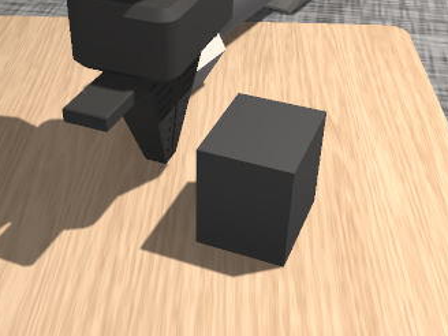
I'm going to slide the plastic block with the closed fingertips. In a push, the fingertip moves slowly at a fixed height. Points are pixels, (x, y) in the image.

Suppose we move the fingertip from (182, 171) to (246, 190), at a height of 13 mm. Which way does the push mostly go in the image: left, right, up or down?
right

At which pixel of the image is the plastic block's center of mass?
(260, 177)

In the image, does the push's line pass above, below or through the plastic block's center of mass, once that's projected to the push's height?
Through it

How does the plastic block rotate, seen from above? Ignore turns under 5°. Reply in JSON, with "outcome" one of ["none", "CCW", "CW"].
{"outcome": "none"}
